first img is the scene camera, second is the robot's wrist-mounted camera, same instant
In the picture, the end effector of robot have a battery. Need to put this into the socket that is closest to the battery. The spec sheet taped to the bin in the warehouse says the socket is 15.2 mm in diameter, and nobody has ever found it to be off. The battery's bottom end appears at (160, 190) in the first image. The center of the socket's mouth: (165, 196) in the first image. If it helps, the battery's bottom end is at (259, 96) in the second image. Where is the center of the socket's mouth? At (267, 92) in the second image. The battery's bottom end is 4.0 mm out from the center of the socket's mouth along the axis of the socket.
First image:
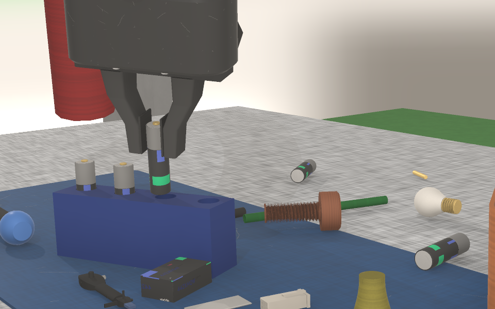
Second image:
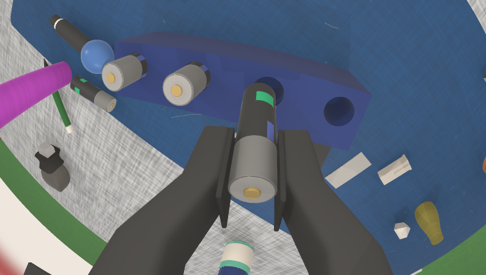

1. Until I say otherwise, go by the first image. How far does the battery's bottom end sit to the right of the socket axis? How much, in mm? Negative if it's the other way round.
-3.2
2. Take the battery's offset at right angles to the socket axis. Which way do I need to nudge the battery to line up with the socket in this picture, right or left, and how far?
Right, 3.2 mm
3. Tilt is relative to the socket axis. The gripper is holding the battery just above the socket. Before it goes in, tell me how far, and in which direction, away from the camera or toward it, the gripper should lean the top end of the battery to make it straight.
13 degrees, away from the camera
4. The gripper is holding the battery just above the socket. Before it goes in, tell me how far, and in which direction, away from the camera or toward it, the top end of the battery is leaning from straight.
13 degrees, toward the camera
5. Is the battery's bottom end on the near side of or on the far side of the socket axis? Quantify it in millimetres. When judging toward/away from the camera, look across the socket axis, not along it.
Far side, 0.8 mm
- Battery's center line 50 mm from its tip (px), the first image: (156, 124)
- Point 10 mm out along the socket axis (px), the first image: (164, 182)
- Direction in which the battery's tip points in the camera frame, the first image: [0.02, 0.91, 0.40]
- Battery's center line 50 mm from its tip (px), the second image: (252, 191)
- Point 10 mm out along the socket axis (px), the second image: (265, 100)
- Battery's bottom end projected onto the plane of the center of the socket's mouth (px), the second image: (260, 93)
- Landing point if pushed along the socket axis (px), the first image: (160, 196)
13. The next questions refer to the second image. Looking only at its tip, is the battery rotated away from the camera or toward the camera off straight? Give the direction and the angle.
Toward the camera, 11°
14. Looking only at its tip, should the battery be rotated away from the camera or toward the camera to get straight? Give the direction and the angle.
Away from the camera, 11°
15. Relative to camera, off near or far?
Far
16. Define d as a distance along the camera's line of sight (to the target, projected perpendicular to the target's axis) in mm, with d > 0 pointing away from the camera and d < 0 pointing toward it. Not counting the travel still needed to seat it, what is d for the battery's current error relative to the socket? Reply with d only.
1.5
